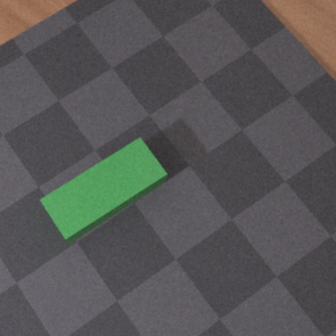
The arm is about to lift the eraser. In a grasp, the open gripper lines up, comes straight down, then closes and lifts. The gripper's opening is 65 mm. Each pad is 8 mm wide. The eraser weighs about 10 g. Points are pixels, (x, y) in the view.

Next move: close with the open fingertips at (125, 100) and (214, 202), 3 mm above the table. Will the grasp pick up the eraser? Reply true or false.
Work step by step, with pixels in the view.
Way in: clear.
Between the pads: nothing. They close 5 mm to the side of it.
Answer: false
